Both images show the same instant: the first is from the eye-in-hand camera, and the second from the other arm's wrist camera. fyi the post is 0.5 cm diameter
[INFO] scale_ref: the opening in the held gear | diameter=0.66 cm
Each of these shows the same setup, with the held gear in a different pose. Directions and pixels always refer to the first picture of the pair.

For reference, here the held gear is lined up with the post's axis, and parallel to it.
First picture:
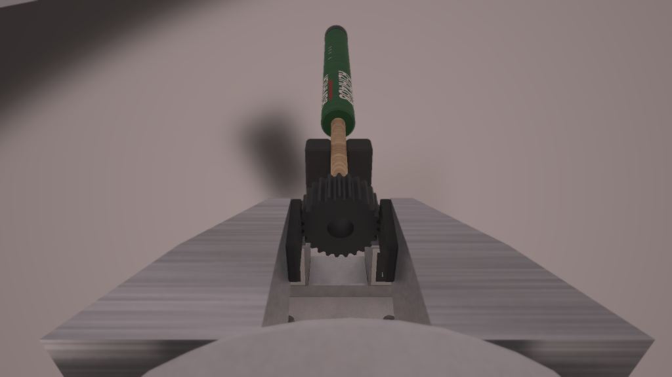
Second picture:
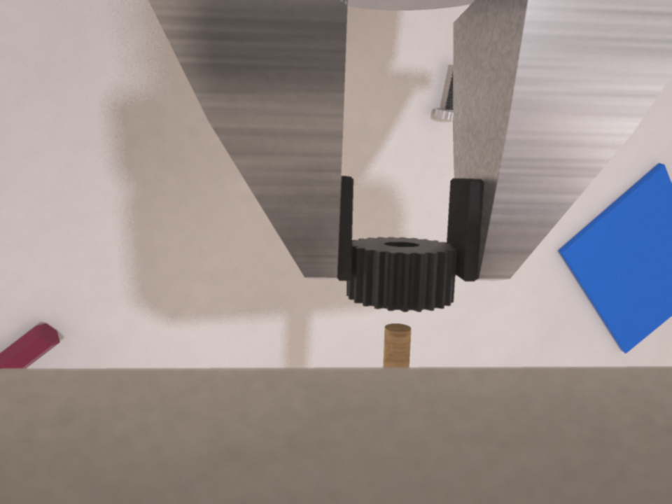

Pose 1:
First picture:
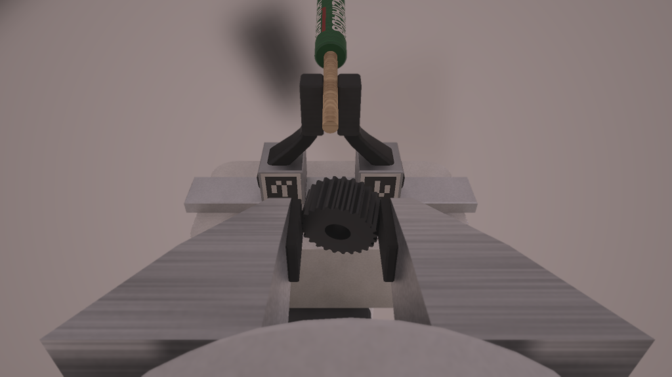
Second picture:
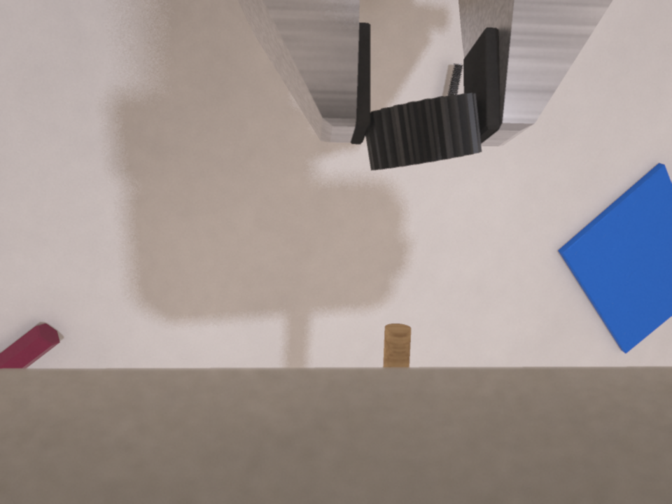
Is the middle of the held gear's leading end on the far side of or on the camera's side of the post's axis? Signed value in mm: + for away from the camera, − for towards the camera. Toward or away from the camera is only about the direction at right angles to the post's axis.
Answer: -1.2
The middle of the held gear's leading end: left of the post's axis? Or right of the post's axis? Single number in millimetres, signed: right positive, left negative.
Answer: 3.8

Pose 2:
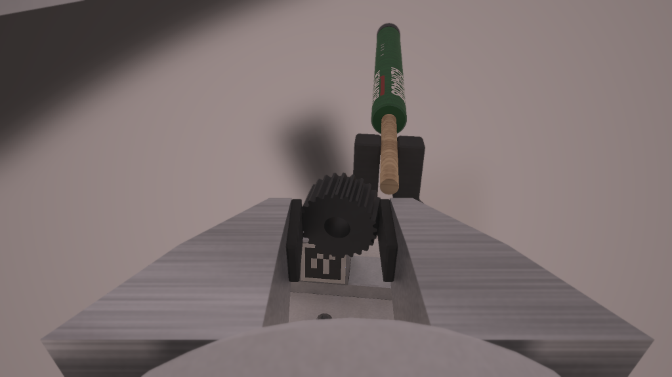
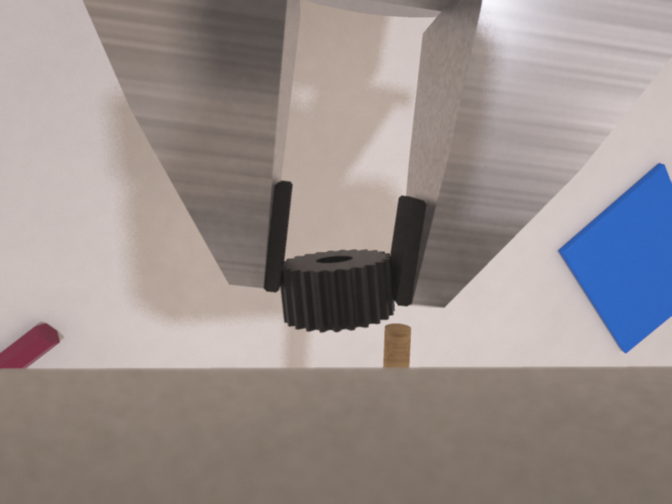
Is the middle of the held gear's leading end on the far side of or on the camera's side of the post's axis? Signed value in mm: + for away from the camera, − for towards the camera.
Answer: 3.9
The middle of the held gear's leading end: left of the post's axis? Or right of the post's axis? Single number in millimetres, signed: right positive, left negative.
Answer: -11.5

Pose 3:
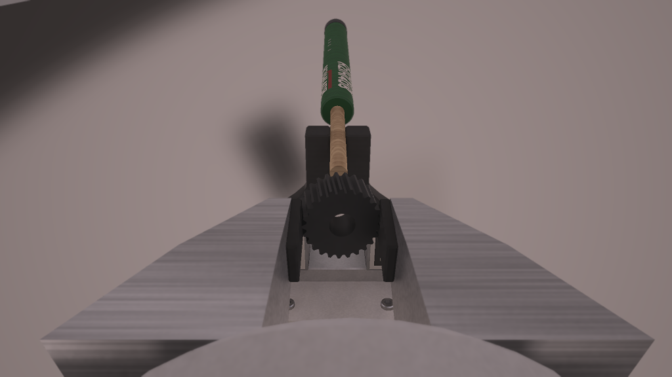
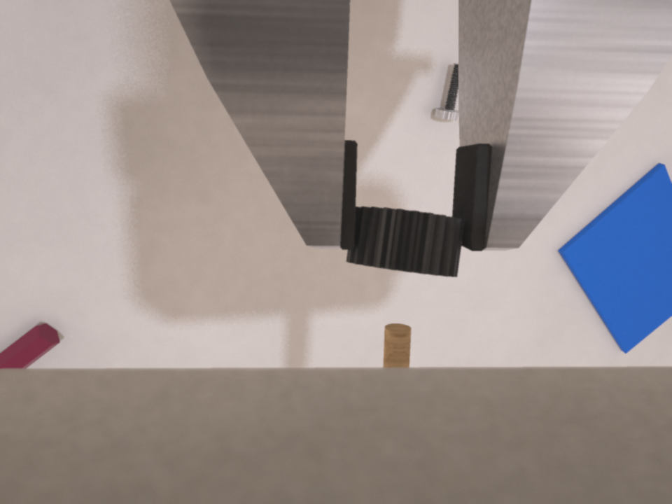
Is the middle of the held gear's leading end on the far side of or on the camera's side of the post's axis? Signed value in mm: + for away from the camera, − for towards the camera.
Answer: 2.5
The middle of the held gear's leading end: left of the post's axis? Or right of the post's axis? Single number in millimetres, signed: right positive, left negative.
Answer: -0.5

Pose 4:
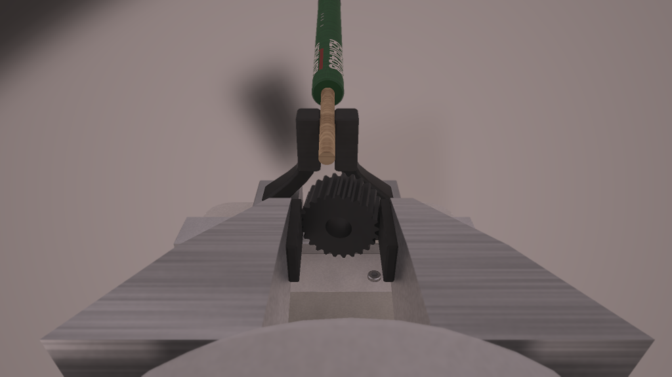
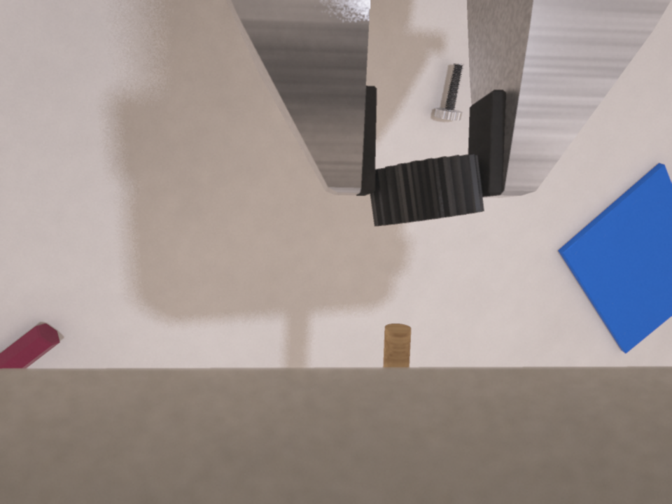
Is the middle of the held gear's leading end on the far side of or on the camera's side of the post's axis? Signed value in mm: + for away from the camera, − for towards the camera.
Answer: -0.4
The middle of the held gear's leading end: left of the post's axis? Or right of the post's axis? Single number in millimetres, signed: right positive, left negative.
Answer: 4.7
